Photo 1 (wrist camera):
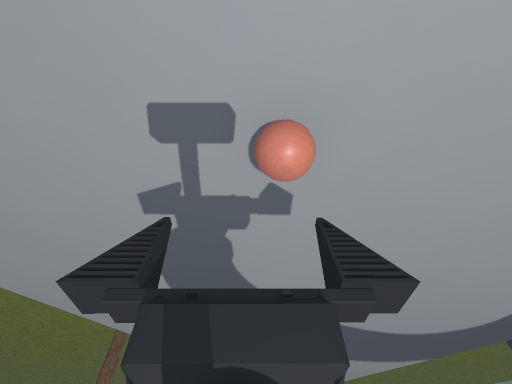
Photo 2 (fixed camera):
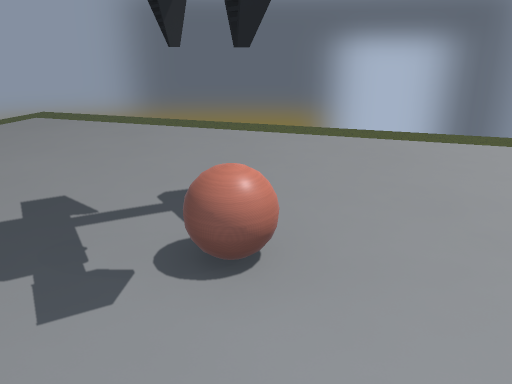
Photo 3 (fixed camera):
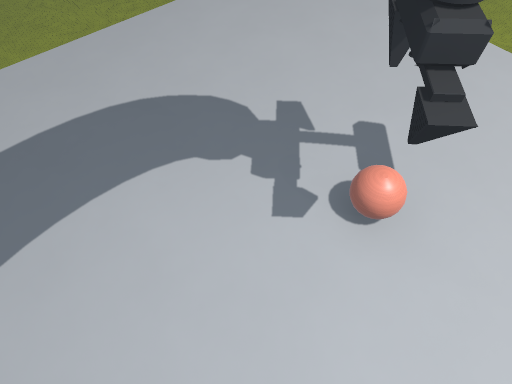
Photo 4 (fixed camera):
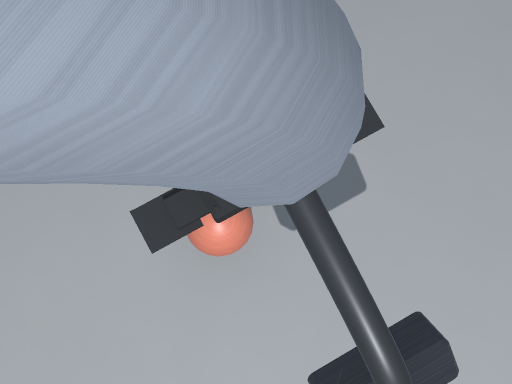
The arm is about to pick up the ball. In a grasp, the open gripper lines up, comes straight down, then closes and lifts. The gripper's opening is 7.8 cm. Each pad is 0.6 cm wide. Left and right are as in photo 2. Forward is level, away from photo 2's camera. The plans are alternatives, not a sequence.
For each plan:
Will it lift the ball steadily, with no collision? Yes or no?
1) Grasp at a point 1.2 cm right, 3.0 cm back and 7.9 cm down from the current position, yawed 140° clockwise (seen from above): Yes
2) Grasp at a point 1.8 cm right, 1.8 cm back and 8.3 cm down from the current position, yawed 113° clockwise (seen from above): Yes
